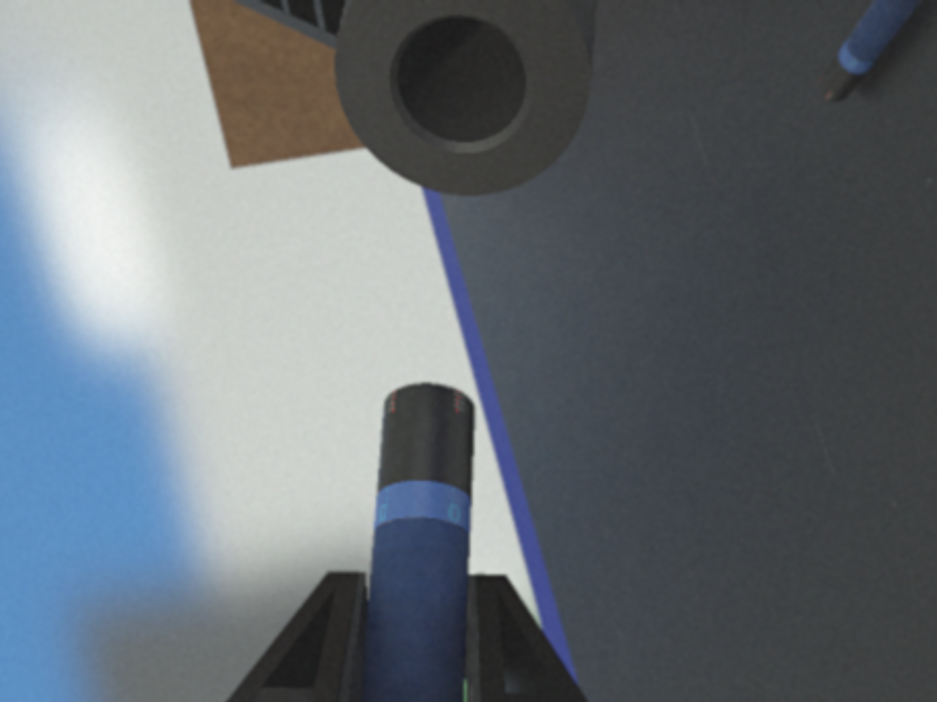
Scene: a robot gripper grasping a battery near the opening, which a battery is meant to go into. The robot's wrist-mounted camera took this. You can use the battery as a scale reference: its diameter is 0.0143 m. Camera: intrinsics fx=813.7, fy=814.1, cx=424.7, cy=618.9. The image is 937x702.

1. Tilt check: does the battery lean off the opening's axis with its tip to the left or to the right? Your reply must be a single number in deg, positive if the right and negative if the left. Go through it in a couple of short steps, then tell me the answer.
Tip at (429,407)
30 mm back along its center line: (418,590)
If it were straight, that would be at (402,585)
The difference has a component of 16.8 px to the right
At about 7.02 px/mm, that's 16.8 / 7.02 = 2.4 mm
Its back end leans asin(2.4 / 30) = 5° that way, so its tip points to the left
So: -5
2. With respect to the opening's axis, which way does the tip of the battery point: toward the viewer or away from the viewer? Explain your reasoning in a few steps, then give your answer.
Tip at (429,407)
30 mm back along its center line: (418,590)
If it were straight, that would be at (402,585)
The difference has a component of 3.5 px away from the viewer
At about 2.62 px/mm, that's 3.5 / 2.62 = 1.3 mm
Its back end leans asin(1.3 / 30) = 2° that way, so its tip points toward the viewer
So: Toward
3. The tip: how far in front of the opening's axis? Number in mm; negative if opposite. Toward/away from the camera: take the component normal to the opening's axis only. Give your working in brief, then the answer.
Tip at (429,407), opening at (460,89)
Gap along the axis ≈ 21.2 mm
Pushed straight in, it lands at (446,297)
Its miss has a component of 202.9 px away from the viewer
Scale that way ≈ 5.71 px/mm
Offset = 202.9 / 5.71 = 35.5 mm
So: -35.5
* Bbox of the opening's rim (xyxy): [396, 22, 525, 147]
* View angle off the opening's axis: 37°
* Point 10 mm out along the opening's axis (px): (450,149)
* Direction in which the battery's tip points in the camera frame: [0.05, -0.95, 0.29]
